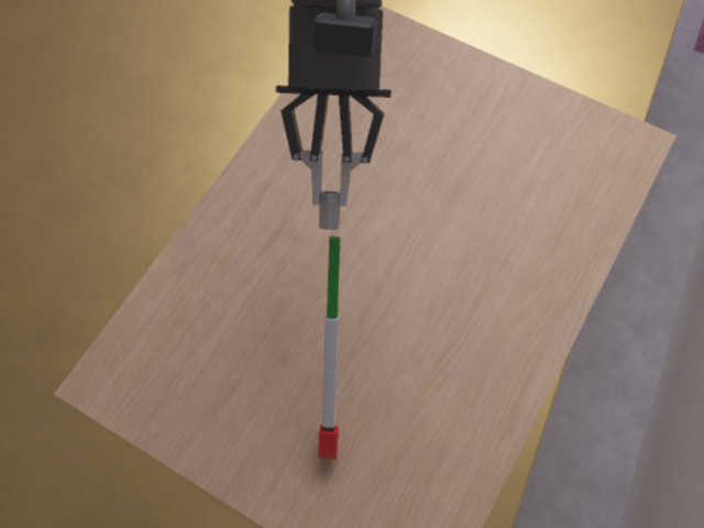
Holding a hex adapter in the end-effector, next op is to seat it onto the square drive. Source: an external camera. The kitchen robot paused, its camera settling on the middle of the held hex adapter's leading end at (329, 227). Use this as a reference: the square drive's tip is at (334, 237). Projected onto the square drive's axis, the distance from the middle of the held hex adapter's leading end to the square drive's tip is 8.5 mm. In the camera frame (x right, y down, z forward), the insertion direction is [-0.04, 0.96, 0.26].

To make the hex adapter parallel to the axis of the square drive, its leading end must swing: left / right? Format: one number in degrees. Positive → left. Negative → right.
0
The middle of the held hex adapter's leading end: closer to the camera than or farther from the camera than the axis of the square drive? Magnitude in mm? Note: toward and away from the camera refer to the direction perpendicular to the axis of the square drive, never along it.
Hard to tell from this view: somewhere between 11.0 mm closer and 6.0 mm farther. A closer look or another angle would help.
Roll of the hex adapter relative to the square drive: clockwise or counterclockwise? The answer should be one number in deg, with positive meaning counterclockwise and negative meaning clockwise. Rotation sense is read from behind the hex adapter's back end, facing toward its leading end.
-4
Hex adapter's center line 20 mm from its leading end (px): (330, 204)
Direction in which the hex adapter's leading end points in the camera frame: [-0.04, 0.96, 0.26]
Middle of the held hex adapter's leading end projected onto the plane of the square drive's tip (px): (329, 237)
